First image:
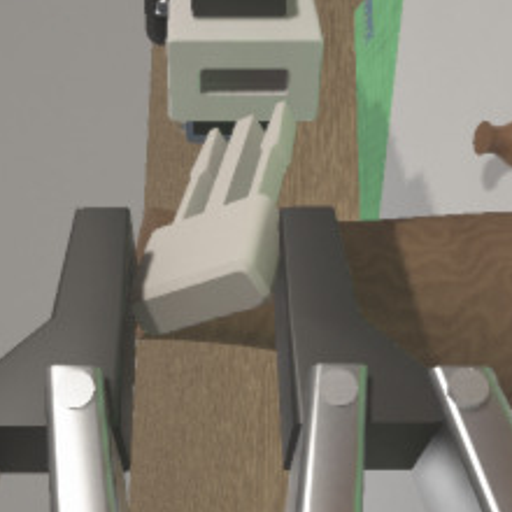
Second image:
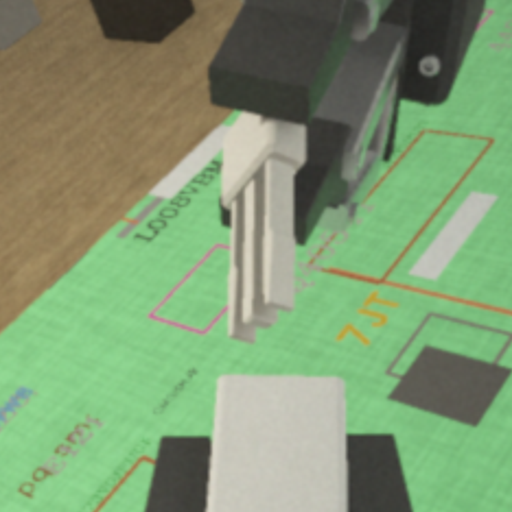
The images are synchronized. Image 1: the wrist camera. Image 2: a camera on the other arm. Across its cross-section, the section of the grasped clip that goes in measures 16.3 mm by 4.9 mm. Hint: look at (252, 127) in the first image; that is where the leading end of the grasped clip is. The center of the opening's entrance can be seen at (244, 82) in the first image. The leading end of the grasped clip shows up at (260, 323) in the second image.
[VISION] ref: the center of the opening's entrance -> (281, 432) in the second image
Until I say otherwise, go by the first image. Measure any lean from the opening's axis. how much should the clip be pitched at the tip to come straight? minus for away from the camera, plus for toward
+2°
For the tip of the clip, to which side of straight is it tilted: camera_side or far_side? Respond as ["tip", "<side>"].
["tip", "far_side"]
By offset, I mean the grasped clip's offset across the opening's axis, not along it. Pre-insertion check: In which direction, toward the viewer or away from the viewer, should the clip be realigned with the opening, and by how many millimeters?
Away from the viewer, 4.2 mm
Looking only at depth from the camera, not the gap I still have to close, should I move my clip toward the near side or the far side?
Toward the far side.
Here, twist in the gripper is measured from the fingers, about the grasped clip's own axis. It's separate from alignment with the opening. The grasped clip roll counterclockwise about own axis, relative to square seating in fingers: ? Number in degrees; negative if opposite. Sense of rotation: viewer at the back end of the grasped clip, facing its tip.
30
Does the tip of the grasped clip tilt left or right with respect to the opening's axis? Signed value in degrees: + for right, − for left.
12
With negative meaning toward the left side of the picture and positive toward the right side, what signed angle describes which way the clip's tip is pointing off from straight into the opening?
+12°
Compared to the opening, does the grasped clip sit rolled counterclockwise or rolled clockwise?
counterclockwise
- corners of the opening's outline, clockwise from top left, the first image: (199, 68), (290, 68), (288, 95), (199, 95)
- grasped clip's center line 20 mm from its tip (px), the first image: (230, 195)
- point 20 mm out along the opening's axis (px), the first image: (248, 139)
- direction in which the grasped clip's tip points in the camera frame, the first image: [0.20, -0.62, 0.76]
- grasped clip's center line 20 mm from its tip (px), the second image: (261, 225)
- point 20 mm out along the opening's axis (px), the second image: (284, 335)
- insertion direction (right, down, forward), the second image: [-0.02, 0.85, -0.52]
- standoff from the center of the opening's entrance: 22.9 mm
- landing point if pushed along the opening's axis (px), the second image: (254, 433)
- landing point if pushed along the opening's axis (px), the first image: (247, 62)
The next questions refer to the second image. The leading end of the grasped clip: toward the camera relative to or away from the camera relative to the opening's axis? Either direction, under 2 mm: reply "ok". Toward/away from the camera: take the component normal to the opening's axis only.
ok
